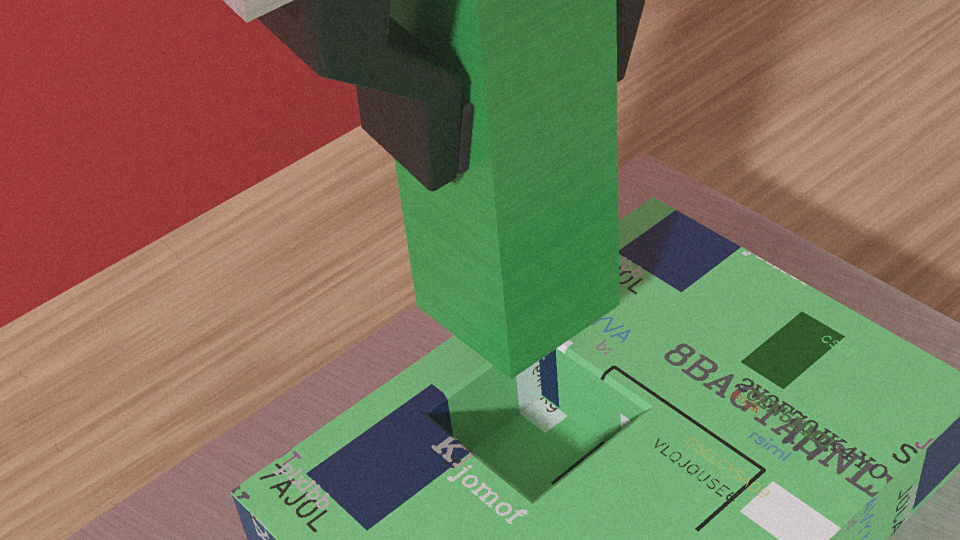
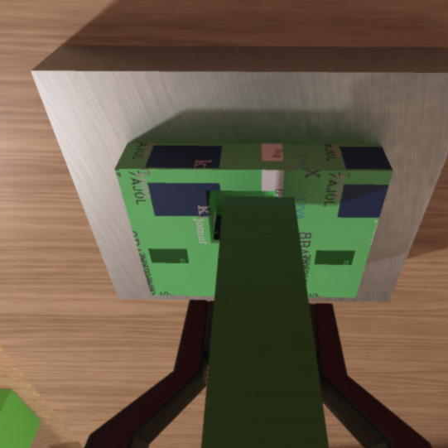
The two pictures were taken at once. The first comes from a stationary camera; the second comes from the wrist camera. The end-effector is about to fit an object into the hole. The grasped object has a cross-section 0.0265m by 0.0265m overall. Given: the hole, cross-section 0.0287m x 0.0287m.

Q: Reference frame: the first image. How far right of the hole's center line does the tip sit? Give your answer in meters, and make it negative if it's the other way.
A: -0.002
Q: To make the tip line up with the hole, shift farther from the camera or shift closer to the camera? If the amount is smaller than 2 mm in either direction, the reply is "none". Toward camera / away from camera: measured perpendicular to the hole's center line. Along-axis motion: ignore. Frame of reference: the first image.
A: closer
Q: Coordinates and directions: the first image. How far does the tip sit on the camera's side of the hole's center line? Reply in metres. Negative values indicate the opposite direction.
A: -0.012
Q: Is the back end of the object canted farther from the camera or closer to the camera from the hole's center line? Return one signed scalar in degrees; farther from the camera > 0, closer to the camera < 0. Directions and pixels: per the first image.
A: 1
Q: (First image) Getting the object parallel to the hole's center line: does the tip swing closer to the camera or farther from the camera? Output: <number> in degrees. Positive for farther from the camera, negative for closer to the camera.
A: 1
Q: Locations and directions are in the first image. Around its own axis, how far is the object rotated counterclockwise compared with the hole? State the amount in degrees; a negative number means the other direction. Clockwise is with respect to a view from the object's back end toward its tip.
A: -1
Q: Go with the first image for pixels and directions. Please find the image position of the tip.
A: [517, 305]
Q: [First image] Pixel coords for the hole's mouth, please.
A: [534, 408]
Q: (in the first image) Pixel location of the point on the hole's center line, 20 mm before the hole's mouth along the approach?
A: [528, 332]
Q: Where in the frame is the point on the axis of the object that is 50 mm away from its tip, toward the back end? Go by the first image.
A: [498, 74]
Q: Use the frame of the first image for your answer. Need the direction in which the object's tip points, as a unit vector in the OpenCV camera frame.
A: [0.08, 0.75, 0.66]
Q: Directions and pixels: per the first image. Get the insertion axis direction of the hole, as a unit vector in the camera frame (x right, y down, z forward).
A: [0.08, 0.74, 0.67]
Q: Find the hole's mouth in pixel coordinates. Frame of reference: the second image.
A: [242, 218]
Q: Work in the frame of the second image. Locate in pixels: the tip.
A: [257, 223]
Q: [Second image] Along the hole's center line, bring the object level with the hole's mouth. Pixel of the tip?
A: [257, 200]
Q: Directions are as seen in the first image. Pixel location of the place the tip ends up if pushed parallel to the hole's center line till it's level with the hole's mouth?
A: [522, 362]
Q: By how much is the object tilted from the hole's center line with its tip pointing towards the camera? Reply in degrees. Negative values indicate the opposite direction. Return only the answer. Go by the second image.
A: -1
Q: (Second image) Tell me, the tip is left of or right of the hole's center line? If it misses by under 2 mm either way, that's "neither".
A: right
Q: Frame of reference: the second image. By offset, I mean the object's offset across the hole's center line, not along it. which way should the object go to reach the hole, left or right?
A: left
